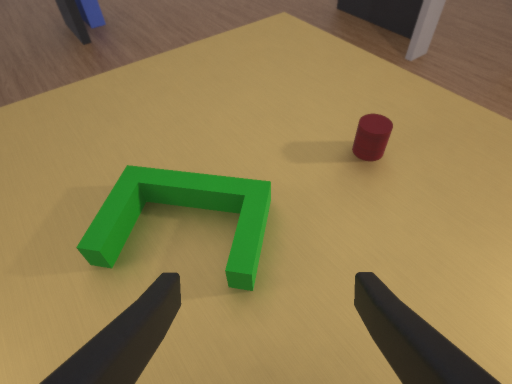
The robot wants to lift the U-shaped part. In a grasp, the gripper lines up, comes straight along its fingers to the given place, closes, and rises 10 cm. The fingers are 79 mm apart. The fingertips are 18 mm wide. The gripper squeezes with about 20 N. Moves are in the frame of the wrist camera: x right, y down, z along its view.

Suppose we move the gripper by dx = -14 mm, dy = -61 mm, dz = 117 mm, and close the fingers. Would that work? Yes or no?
No
